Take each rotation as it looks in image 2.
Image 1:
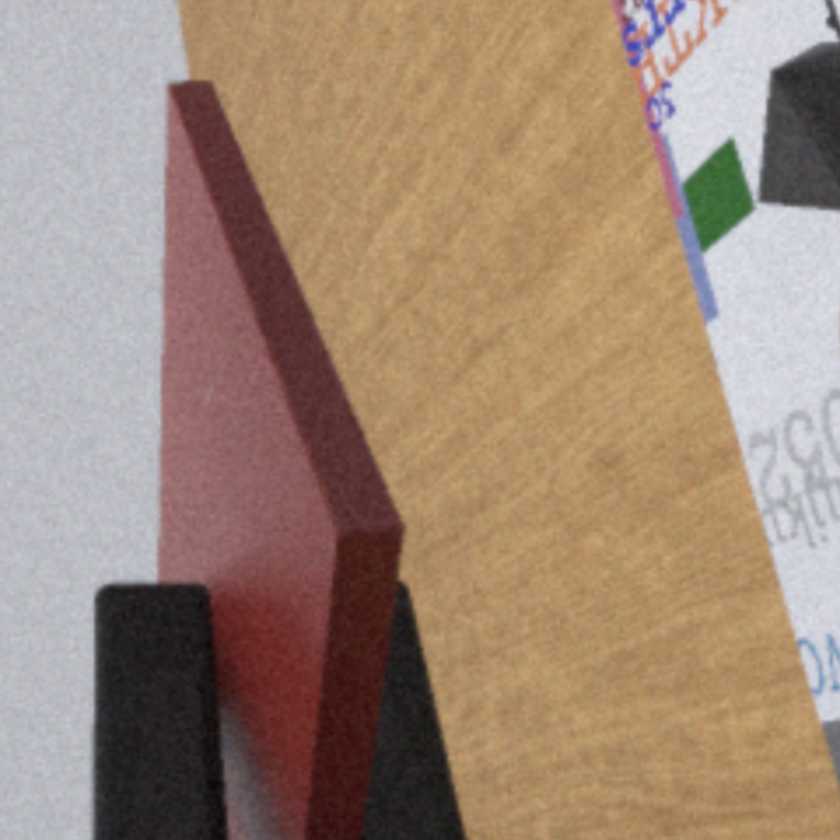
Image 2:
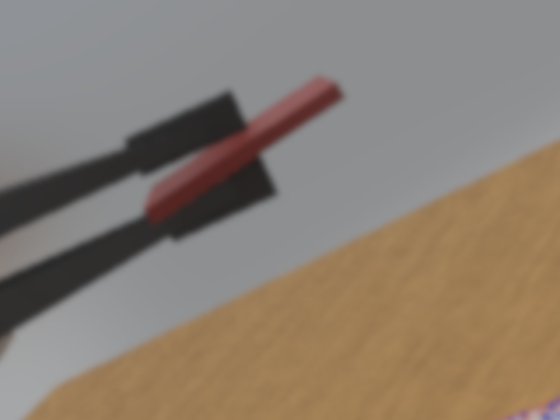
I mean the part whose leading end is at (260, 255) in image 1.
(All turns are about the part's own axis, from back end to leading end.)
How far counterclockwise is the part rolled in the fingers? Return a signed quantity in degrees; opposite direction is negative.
8
